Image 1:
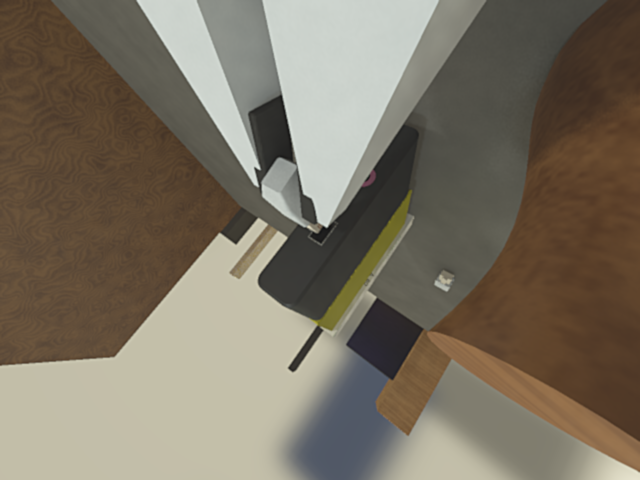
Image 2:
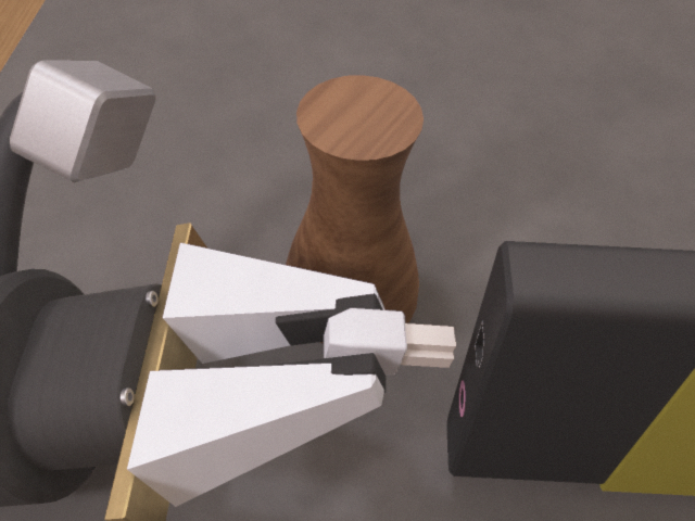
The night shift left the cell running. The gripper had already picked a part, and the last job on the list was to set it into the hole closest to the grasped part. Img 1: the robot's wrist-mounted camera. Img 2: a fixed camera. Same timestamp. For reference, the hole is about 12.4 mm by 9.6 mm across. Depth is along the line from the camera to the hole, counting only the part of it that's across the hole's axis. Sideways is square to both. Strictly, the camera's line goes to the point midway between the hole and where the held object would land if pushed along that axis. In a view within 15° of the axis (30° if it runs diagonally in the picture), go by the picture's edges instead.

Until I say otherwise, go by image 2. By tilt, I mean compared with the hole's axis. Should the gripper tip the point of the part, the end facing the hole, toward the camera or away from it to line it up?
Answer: Toward the camera
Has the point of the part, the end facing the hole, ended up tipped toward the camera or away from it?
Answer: Away from it
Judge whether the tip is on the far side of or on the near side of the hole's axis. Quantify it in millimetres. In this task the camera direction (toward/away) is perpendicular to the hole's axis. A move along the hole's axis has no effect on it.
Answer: 0.6 mm to the far side
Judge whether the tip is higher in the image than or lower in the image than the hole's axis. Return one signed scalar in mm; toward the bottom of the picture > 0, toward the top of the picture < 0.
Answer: 1.2
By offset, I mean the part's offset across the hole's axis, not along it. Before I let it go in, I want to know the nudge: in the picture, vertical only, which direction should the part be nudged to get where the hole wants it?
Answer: Up
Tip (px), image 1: [319, 219]
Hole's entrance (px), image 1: [322, 230]
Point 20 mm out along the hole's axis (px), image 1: [313, 208]
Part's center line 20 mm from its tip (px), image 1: [300, 198]
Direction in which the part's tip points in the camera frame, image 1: [0.33, 0.29, 0.90]
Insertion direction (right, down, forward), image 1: [0.19, 0.36, 0.91]
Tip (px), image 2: [449, 347]
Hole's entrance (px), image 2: [479, 344]
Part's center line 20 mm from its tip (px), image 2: [383, 342]
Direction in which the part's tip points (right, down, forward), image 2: [0.98, 0.08, 0.16]
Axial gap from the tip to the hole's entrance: 8.6 mm
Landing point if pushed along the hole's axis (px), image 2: [479, 348]
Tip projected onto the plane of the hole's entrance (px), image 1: [323, 227]
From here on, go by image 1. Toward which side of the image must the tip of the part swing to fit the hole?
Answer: Left
